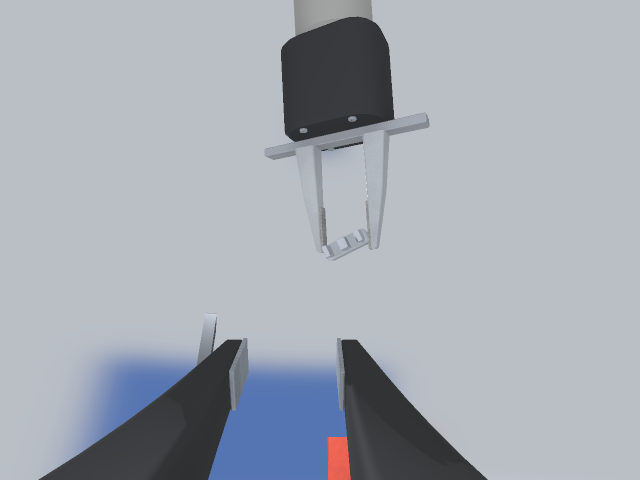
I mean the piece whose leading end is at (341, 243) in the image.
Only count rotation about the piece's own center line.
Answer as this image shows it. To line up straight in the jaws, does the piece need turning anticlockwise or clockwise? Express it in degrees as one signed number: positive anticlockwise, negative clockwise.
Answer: -22

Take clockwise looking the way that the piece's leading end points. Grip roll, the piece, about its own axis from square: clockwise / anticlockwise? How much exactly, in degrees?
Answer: 22° clockwise

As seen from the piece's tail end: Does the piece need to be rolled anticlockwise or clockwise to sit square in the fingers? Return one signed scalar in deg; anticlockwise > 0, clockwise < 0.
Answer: +22

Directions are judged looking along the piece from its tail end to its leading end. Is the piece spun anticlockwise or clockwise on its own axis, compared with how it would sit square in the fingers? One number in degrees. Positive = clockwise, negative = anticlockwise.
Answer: +22
